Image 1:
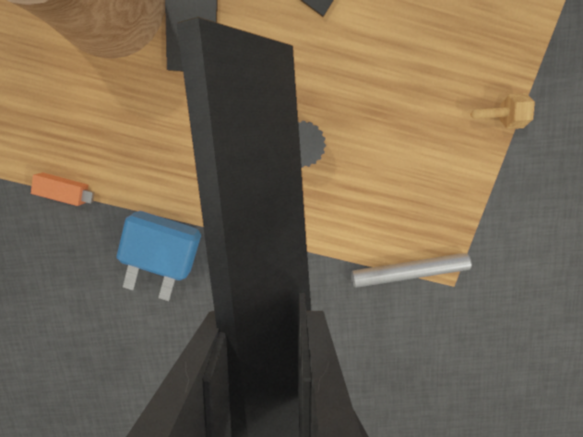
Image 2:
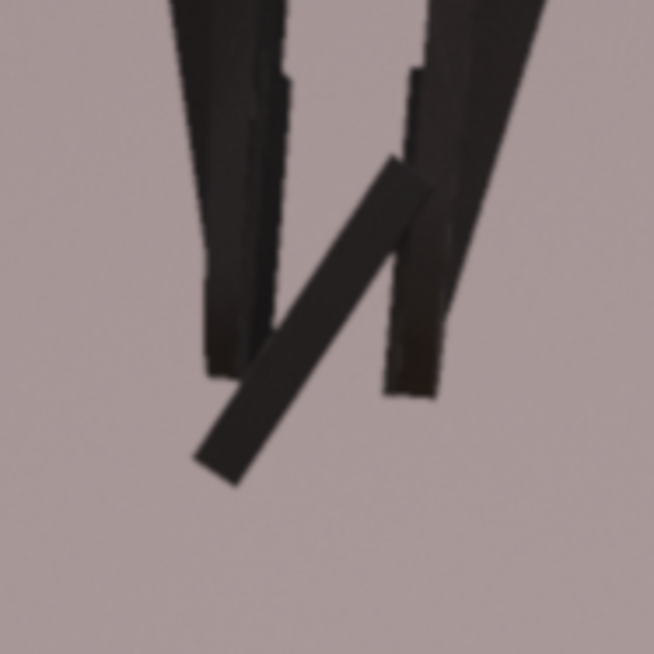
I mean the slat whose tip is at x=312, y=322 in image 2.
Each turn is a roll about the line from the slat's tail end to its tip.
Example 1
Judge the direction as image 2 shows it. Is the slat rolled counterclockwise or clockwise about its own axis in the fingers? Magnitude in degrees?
clockwise, 29°
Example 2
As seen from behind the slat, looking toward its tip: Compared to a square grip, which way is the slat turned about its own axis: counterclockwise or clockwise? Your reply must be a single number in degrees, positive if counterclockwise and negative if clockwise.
29
